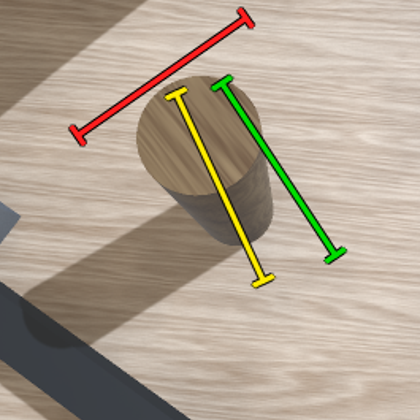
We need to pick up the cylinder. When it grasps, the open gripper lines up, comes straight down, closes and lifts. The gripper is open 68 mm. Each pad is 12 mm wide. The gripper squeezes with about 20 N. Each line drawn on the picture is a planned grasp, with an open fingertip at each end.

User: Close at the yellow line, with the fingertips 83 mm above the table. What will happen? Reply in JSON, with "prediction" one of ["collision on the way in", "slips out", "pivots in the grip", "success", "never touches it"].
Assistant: {"prediction": "success"}
